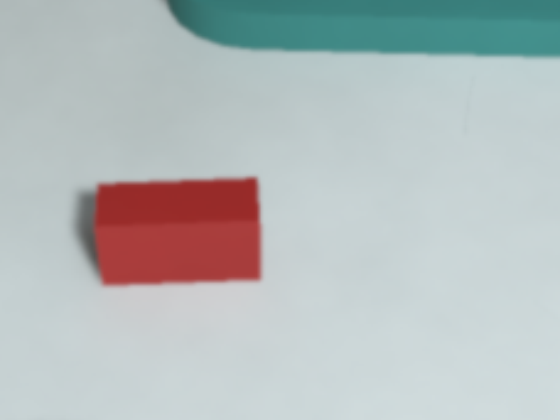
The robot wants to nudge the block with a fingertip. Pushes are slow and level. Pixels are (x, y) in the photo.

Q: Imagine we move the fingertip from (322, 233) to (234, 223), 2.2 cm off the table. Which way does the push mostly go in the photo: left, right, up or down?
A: left

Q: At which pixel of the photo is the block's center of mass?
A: (179, 232)

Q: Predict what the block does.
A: It slides along with almost no turn.
